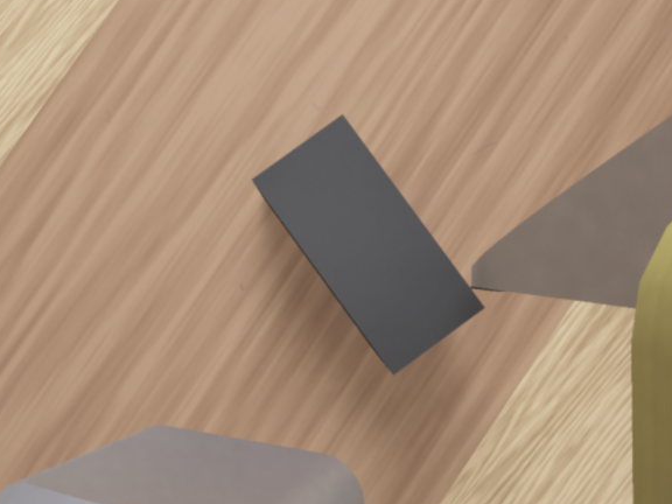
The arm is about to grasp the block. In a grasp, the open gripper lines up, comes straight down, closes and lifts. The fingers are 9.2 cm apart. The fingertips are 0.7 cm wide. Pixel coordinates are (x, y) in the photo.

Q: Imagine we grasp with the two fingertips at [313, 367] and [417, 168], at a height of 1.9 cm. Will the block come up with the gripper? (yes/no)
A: yes
